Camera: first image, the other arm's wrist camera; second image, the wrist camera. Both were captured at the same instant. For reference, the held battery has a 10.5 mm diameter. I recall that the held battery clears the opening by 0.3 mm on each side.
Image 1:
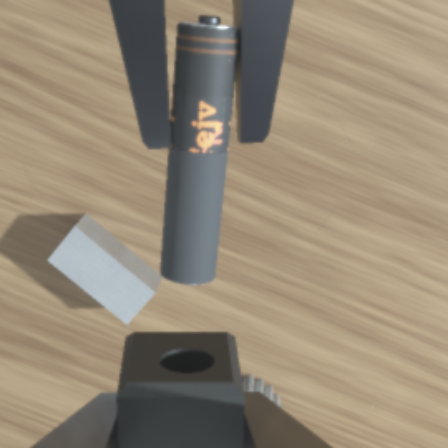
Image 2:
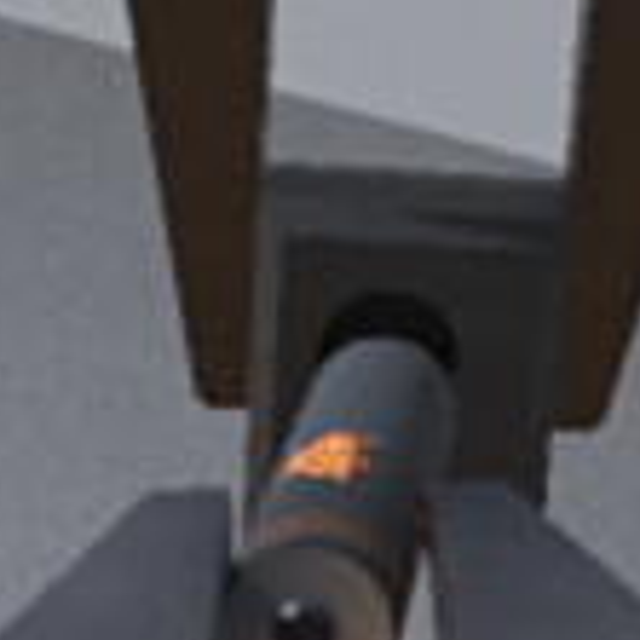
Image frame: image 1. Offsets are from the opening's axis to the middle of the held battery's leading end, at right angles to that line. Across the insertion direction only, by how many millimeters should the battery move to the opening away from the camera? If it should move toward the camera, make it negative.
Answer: +1.4 mm

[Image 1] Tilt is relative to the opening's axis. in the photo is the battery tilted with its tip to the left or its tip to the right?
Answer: left
